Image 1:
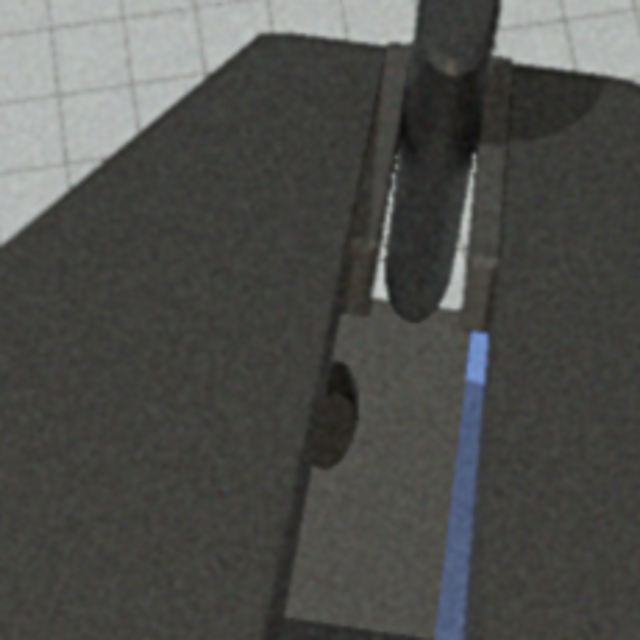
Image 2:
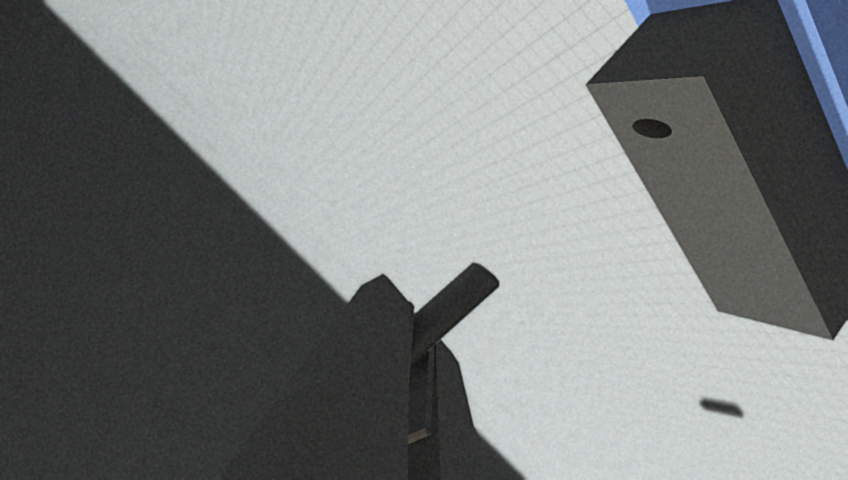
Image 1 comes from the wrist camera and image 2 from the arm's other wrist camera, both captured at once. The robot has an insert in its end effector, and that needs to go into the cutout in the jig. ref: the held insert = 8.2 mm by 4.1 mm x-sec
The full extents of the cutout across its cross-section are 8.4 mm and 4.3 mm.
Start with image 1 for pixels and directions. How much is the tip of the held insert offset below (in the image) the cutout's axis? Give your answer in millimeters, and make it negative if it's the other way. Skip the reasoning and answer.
0
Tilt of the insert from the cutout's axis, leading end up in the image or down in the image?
Down
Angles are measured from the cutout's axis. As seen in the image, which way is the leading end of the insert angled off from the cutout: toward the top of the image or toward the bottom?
bottom
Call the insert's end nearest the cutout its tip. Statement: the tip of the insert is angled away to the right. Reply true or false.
false
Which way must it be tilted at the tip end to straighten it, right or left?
right
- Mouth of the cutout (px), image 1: x=330, y=414
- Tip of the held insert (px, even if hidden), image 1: x=418, y=264
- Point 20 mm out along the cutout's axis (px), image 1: x=330, y=343
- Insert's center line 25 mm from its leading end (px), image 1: x=457, y=18
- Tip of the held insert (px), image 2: x=487, y=272
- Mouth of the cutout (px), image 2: x=651, y=128
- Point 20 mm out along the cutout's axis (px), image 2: x=580, y=210
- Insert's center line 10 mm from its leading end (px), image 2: x=438, y=316
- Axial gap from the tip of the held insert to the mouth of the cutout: 39 mm
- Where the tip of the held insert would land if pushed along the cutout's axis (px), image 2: x=636, y=104
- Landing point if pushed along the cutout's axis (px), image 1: x=398, y=420
